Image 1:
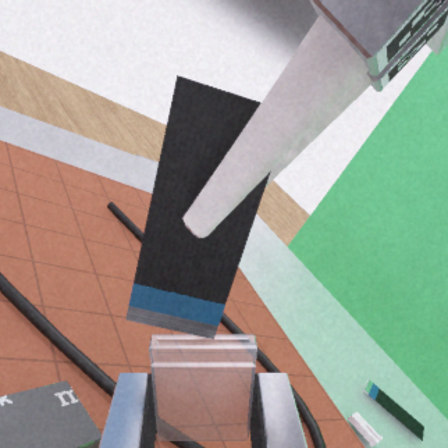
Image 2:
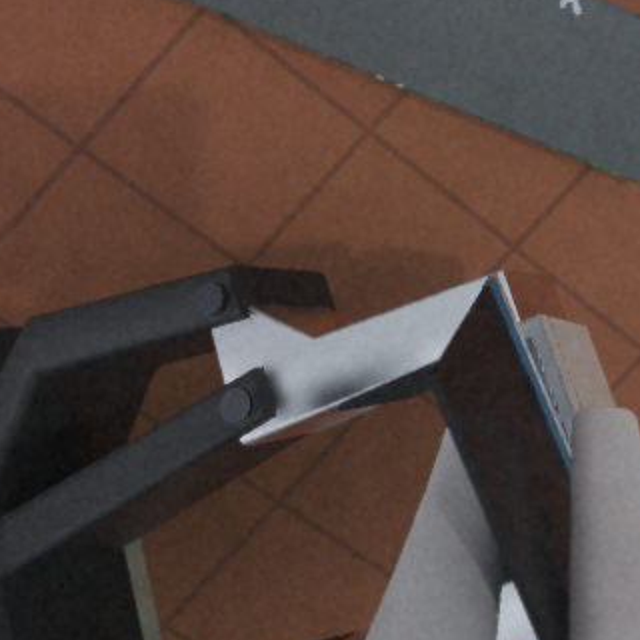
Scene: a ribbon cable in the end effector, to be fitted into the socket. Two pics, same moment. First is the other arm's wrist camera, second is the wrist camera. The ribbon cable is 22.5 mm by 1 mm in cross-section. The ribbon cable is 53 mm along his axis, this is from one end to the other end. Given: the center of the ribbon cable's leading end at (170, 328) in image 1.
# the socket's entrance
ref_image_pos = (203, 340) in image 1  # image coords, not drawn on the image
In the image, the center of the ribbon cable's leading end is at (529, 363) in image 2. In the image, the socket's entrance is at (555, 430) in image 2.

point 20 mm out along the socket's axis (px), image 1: (203, 269)
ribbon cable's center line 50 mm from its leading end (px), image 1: (230, 109)
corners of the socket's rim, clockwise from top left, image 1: (157, 338), (248, 338), (249, 342), (157, 342)
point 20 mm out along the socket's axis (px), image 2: (515, 443)
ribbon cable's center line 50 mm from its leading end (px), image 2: (505, 528)
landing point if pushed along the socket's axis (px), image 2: (535, 363)
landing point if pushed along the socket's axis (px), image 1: (171, 339)
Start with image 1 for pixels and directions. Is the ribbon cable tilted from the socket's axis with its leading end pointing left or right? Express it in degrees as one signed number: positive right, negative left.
-16
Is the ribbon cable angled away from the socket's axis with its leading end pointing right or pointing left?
left
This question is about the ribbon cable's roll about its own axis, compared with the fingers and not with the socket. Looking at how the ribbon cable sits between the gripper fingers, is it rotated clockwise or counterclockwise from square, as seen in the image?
Counterclockwise
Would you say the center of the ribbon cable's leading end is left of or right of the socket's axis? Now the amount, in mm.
left, 8 mm
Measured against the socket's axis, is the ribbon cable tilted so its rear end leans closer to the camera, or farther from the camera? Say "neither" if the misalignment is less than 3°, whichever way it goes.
farther
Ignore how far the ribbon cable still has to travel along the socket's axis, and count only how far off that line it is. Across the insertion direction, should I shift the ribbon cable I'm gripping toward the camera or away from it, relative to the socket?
I should shift it toward the camera.
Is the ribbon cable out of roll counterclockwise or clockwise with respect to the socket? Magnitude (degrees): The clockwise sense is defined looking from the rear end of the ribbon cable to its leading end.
counterclockwise, 1°
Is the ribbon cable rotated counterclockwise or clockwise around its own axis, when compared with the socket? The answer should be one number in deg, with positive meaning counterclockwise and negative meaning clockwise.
1
